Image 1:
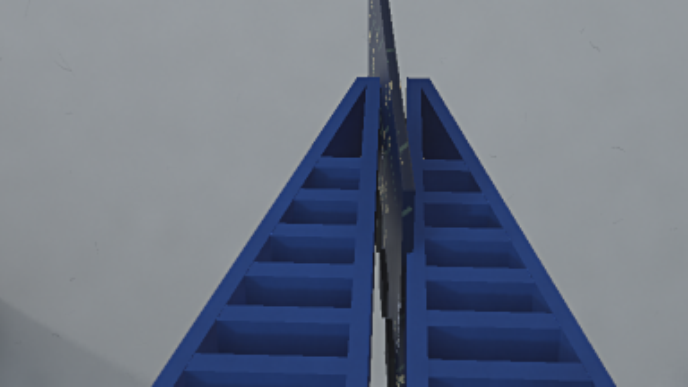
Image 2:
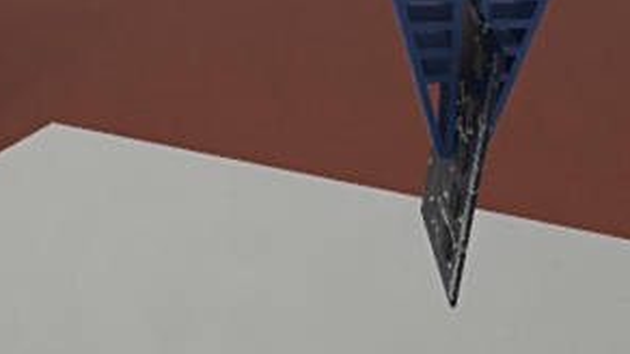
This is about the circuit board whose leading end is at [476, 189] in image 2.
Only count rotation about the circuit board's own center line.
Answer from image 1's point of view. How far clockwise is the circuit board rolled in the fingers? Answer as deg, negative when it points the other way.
-5
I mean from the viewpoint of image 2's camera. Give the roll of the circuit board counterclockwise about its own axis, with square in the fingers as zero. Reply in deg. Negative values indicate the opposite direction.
-5
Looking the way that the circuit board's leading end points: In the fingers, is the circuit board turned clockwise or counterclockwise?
counterclockwise
